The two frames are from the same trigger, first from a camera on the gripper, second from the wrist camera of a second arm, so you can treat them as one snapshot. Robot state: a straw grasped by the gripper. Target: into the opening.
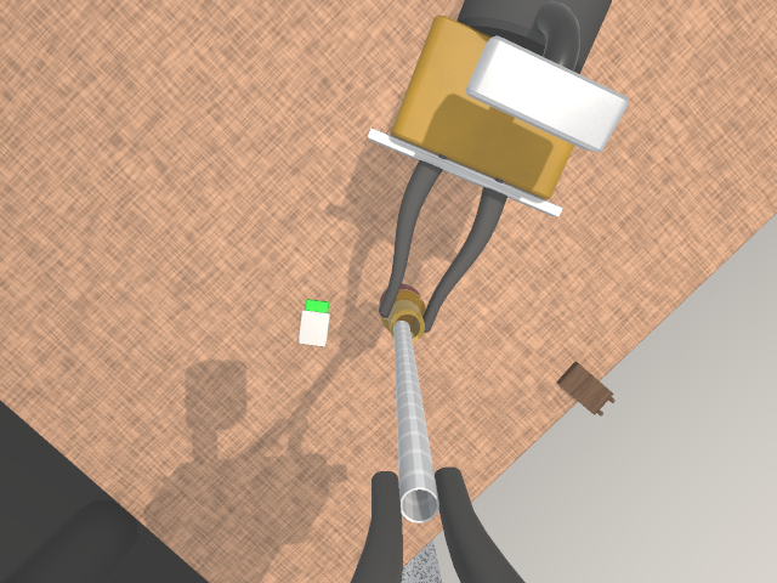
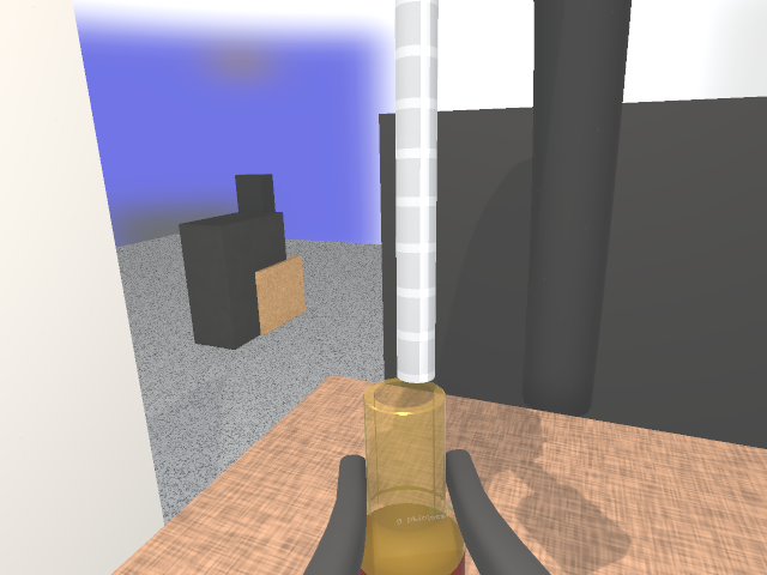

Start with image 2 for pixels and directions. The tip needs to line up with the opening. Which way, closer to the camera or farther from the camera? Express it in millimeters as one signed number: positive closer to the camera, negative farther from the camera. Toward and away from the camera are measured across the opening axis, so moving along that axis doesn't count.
1.4
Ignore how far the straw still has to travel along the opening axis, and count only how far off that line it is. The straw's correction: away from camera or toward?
Toward the camera.
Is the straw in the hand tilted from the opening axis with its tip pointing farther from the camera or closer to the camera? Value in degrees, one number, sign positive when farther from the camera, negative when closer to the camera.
-2
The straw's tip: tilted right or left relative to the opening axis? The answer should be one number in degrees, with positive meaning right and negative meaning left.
-1
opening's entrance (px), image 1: (407, 327)
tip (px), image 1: (401, 328)
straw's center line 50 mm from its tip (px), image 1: (404, 356)
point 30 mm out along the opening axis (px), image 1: (411, 340)
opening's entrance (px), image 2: (403, 393)
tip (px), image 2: (415, 375)
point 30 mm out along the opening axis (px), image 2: (400, 273)
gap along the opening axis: 4.0 mm
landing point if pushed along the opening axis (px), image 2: (416, 391)
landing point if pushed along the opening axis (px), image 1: (401, 327)
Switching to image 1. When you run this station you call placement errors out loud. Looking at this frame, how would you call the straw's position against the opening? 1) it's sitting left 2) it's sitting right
1
